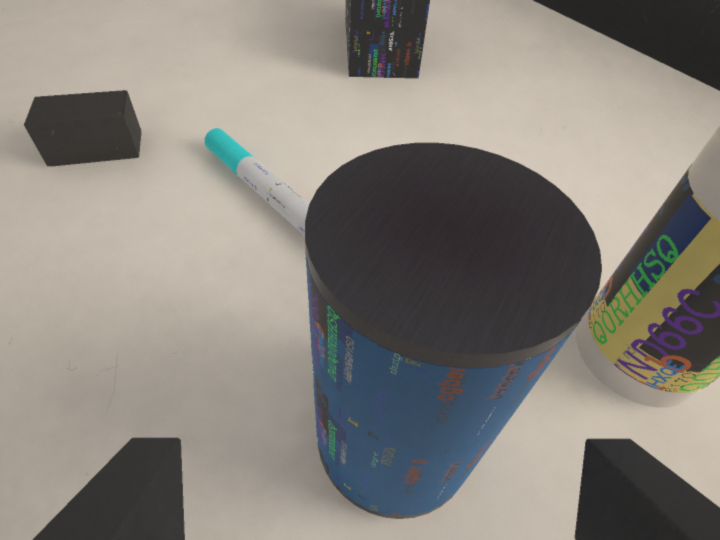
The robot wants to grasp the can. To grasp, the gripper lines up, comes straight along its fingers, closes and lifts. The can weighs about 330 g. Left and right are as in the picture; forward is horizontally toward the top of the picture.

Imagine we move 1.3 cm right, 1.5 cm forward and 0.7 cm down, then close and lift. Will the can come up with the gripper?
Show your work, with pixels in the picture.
Open fingertips: (264, 431) and (602, 432)
Their height above the table: 9.1 cm
Way in: clear.
The fingers overlap it by 0.6 cm from their tips.
They meet a corner or a slope.
That's too steep for friction to hold.
Answer: No.

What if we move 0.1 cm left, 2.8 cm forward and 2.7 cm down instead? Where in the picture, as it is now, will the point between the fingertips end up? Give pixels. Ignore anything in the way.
(371, 412)
